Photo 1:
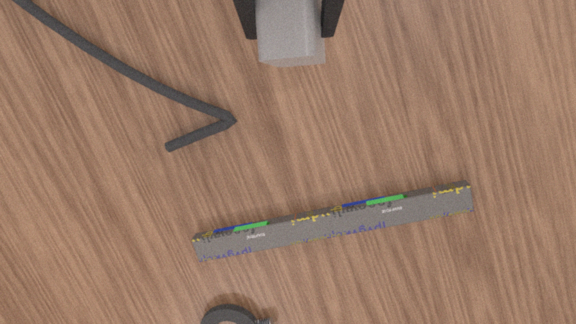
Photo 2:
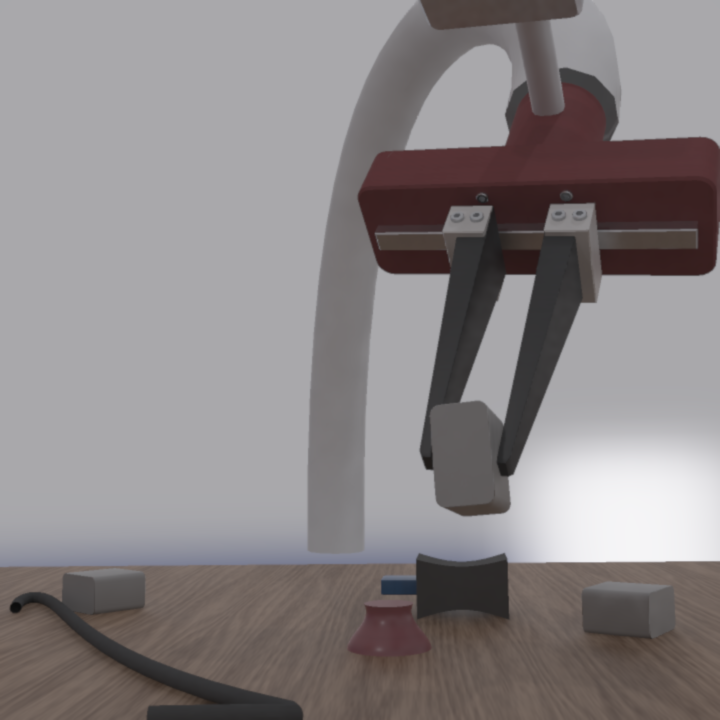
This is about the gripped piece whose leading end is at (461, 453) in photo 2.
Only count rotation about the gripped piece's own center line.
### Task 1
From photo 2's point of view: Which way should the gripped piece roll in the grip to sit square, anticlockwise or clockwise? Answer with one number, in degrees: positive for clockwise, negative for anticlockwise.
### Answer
11
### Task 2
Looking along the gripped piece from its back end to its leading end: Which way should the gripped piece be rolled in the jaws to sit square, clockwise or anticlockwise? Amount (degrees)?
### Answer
Anticlockwise, 11 degrees
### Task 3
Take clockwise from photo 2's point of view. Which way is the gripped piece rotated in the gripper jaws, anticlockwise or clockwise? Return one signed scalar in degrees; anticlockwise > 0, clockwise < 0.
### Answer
11
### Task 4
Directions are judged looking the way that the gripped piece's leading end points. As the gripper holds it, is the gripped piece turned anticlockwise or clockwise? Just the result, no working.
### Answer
Clockwise
